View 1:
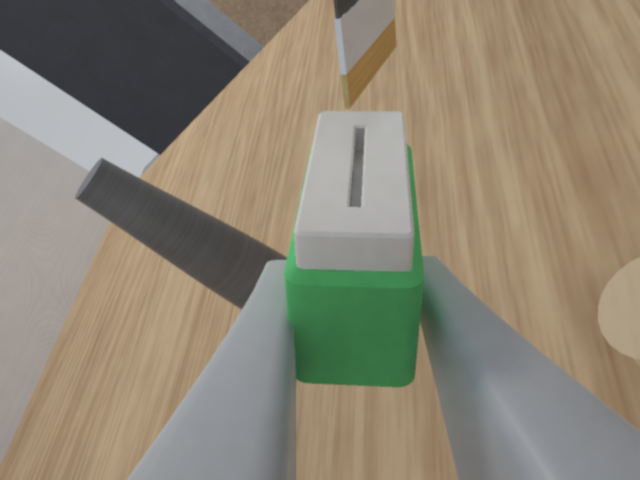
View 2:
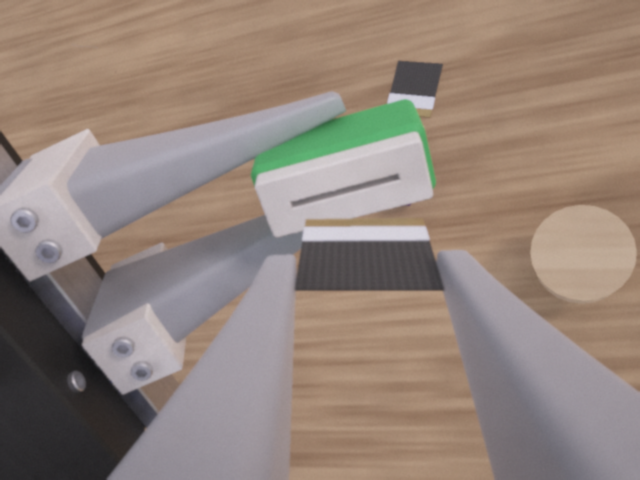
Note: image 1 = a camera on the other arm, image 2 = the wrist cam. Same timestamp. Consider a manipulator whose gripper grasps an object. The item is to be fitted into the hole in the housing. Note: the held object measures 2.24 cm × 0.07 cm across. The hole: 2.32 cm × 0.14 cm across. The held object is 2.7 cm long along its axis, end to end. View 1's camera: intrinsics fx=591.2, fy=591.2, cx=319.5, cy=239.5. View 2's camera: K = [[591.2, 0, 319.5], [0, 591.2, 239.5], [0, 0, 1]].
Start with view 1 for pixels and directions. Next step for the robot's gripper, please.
Swing the object's back end 5.9° right, pivoting on its leading end. Twist it 14.9° counterclockwise, as seen from its back end. Move the object 2 mm left and 3 mm towards the camera. Then push it straight in.
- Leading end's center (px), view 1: (373, 74)
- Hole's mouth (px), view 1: (358, 161)
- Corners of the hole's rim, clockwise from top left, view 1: (355, 125), (365, 125), (361, 205), (349, 205)
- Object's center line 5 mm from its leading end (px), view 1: (370, 34)
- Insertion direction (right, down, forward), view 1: [0.03, 0.82, 0.57]
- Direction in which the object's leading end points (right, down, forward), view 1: [0.13, 0.82, 0.56]
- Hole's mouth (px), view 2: (344, 191)
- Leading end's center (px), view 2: (364, 220)
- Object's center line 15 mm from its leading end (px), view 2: (366, 254)
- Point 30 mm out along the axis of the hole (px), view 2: (348, 270)
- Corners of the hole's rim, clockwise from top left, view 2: (290, 202), (398, 174), (399, 180), (292, 208)
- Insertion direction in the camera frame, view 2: [0.01, -0.50, 0.87]
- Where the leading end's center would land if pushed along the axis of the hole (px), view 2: (361, 195)
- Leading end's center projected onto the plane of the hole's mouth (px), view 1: (371, 150)
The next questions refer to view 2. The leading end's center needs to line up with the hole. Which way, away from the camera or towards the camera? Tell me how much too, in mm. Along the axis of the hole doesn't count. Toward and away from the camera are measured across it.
1 mm towards
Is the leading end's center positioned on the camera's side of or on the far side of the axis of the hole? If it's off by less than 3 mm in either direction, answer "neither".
neither
